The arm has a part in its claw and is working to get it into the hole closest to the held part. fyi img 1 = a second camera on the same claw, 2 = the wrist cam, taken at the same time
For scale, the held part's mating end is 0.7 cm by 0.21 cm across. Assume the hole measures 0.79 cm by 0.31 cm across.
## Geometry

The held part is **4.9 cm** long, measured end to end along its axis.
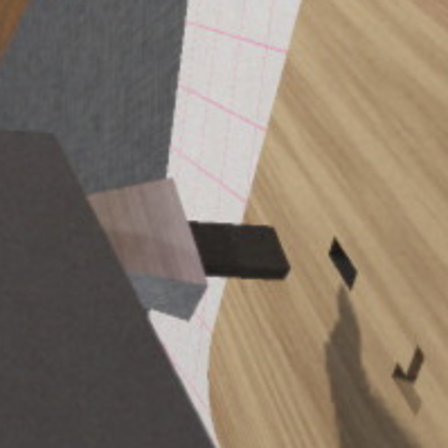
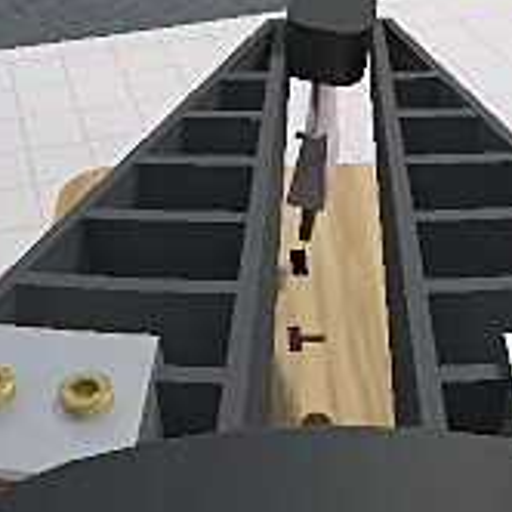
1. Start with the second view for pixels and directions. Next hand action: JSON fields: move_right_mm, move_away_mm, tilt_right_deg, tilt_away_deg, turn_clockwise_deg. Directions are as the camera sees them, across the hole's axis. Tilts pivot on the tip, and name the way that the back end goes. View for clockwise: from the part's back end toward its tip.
{"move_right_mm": -1.5, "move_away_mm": 0.6, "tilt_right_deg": -4, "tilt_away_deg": 5, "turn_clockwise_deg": -15}

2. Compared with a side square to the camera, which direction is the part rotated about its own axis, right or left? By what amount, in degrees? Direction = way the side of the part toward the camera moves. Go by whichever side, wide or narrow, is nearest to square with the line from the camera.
Unclear from this view: probably between 10 deg left and 21 deg right. I'd look again from closer, or from another side.

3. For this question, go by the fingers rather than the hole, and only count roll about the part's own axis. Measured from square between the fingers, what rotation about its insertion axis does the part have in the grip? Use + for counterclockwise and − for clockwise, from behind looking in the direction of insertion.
-10°
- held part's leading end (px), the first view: [279, 253]
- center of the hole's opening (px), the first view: [342, 263]
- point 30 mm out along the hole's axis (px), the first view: [107, 249]
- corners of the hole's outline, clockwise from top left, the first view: [334, 235], [357, 271], [351, 292], [328, 255]
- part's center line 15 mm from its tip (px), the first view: [164, 246]
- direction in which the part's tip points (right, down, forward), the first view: [0.97, 0.08, 0.22]
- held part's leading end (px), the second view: [307, 229]
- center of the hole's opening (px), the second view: [298, 262]
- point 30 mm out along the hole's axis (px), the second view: [301, 132]
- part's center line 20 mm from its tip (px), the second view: [317, 146]
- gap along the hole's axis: 9 mm
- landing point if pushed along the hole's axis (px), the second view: [306, 264]
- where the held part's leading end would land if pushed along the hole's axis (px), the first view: [347, 257]

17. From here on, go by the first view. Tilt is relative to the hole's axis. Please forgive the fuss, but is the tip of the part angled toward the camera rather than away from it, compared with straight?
No

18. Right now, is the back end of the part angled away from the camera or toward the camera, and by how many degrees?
Toward the camera, 6 degrees

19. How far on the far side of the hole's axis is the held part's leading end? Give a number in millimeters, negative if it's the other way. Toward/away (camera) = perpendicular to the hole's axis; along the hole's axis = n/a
-1

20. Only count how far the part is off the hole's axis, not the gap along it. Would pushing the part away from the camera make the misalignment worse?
No
